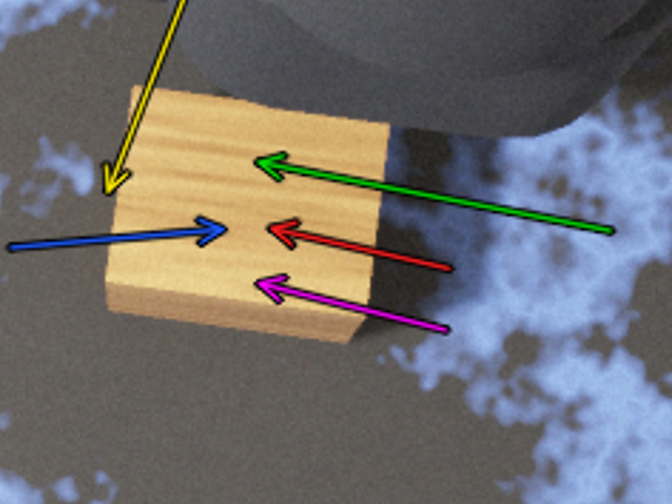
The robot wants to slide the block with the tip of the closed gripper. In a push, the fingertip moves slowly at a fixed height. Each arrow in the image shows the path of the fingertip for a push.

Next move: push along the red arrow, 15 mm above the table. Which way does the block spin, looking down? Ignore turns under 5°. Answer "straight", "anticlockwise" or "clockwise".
straight
